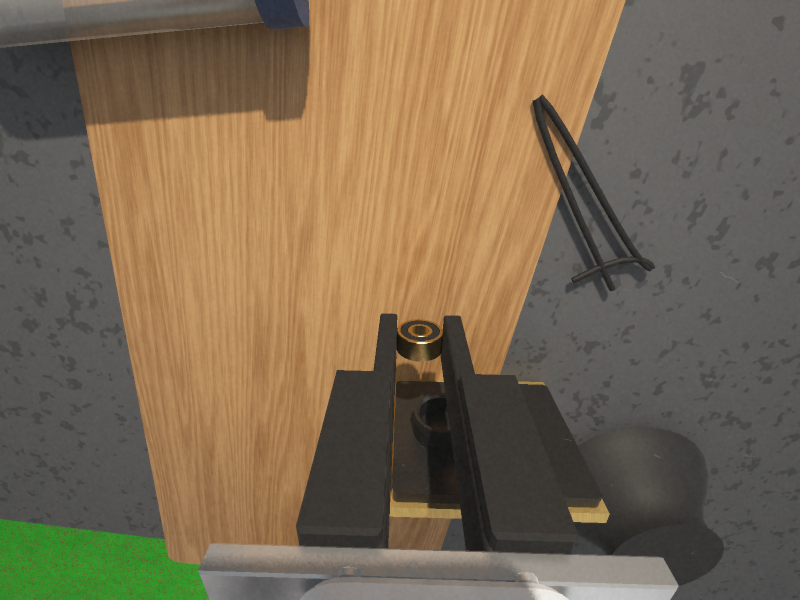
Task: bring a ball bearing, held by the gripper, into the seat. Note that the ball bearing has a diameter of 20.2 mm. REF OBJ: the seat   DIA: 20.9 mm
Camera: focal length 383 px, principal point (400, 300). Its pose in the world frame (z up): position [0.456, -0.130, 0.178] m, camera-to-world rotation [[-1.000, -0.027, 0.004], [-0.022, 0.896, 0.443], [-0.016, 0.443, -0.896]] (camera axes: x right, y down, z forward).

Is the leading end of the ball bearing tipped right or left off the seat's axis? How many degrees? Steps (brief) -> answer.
Leading end at (419, 348)
10 mm back along its center line: (420, 328)
If it were straight, that would be at (420, 328)
The difference has a component of 0.0 px left
At about 2.32 px/mm, that's 0.0 / 2.32 = 0.0 mm
Its tail end leans asin(0.0 / 10) = 0° that way
Final answer: 0°

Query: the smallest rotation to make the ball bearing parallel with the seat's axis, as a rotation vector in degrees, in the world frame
[0, 0, 0]

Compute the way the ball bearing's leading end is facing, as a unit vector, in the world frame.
[0.00, 1.00, 0.00]

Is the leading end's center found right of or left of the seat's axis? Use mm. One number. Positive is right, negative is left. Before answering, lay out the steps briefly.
Leading end at (419, 348), seat at (442, 411)
Gap along the axis ≈ 28.5 mm
Pushed straight in, it lands at (416, 398)
Its miss has a component of 26.7 px left
Scale that way ≈ 2.16 px/mm
Offset = 26.7 / 2.16 = 12.4 mm
Final answer: -12.4

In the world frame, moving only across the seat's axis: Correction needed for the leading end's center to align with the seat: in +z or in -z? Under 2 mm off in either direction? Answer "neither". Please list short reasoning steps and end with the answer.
Move right ≈ 12.4 mm, along [-0.99, 0.00, 0.10]
Move away from the camera ≈ -7.1 mm, along [-0.10, 0.00, -0.99]
z: 12.4 × 0.1 + -7.1 × -0.99 = 8.3 mm
Final answer: +z

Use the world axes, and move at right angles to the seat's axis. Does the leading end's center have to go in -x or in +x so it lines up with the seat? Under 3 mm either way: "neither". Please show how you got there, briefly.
Move right ≈ 12.4 mm, along [-0.99, 0.00, 0.10]
Move away from the camera ≈ -7.1 mm, along [-0.10, 0.00, -0.99]
x: 12.4 × -0.99 + -7.1 × -0.1 = -11.6 mm
Final answer: -x

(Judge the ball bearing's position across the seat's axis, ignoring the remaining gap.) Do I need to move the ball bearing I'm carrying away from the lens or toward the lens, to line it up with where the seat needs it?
I need to move it toward the lens.

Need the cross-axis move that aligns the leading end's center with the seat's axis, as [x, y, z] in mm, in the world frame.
[-11.6, 0.0, 8.3]

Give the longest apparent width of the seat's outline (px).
46

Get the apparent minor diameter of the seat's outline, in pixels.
32

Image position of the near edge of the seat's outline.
(441, 428)

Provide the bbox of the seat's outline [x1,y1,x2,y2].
[419, 396, 465, 428]

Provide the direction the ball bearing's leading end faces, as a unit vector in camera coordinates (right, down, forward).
[-0.02, 0.90, 0.44]

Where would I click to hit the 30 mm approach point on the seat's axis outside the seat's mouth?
(447, 356)

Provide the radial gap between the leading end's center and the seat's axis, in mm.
14.2
